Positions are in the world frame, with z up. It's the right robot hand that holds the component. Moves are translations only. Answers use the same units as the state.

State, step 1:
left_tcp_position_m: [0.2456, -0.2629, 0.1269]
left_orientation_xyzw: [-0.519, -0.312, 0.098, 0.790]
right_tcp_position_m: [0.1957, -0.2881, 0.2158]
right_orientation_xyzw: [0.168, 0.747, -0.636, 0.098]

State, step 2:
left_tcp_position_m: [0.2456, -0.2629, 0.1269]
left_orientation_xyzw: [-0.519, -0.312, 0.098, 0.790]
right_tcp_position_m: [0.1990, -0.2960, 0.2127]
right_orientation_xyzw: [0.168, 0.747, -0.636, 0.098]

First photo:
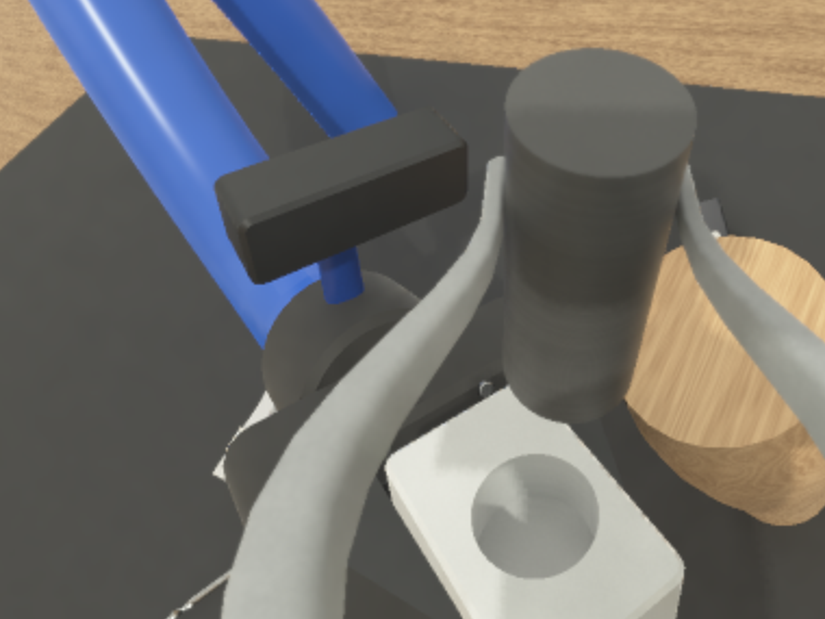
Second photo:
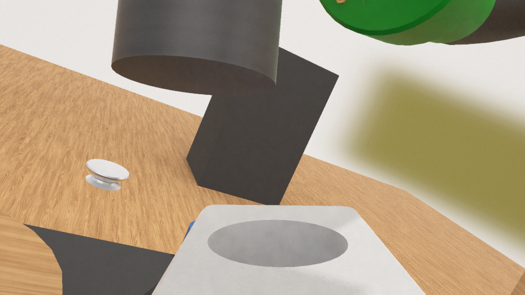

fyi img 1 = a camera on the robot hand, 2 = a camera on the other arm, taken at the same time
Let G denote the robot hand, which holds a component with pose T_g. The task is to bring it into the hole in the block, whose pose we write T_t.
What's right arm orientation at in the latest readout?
[0.168, 0.747, -0.636, 0.098]
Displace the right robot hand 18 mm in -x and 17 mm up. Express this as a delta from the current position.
[-0.0180, 0.0000, 0.0170]
